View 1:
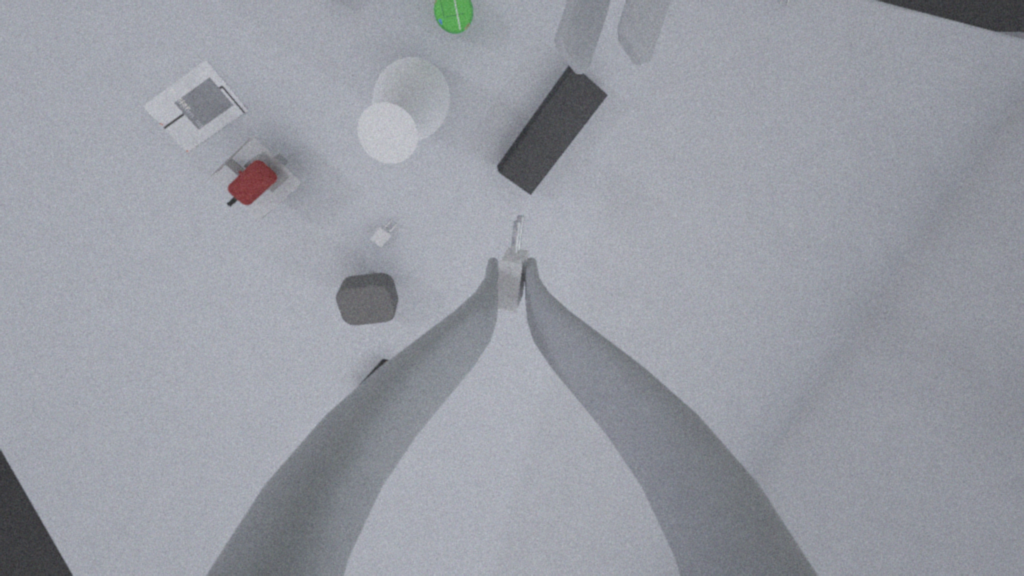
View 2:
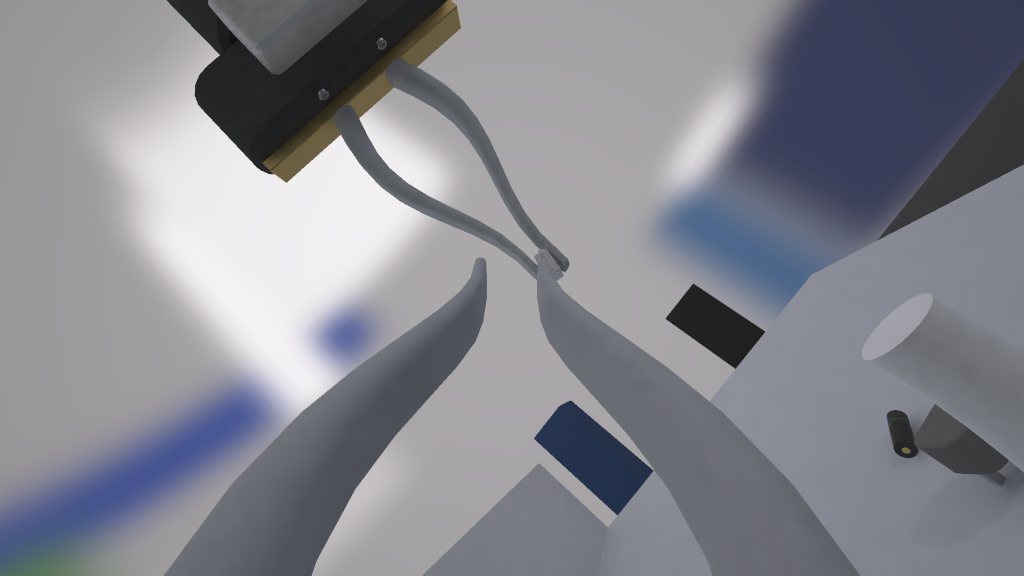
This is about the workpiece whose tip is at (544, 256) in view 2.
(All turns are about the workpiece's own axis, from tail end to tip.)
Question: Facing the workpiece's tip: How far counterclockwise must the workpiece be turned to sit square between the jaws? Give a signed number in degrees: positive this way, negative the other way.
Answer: +11
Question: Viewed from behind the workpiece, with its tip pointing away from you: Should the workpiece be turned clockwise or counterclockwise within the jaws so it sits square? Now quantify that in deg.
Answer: Clockwise, 11 degrees
